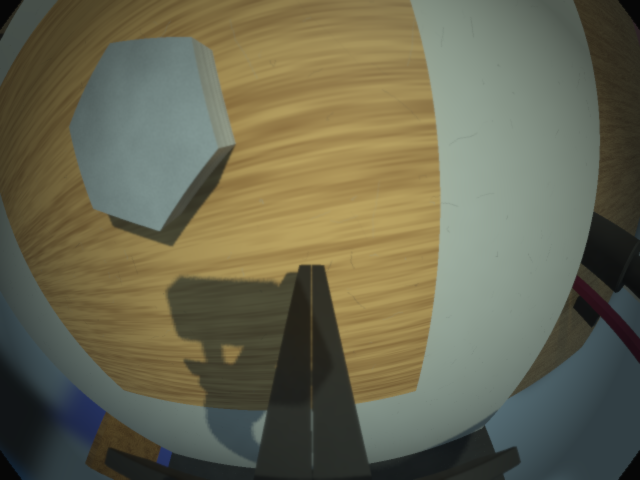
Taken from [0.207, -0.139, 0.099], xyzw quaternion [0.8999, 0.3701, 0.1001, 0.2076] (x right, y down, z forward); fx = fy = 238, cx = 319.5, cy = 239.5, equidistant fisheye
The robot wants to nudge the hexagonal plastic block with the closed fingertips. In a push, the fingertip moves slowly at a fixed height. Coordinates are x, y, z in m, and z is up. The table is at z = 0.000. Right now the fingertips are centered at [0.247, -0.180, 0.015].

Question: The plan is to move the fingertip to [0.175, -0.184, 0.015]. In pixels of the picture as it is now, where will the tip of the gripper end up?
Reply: [174, 164]

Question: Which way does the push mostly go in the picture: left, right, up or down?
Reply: left

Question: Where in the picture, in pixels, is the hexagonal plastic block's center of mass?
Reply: [139, 130]

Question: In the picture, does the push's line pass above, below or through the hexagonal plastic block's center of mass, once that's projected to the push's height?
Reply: Through it

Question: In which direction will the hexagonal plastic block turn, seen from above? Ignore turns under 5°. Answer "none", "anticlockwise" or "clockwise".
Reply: none

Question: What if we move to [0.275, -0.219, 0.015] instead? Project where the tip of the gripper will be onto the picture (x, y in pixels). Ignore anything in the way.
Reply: [300, 341]

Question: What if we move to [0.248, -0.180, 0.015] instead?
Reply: [314, 272]
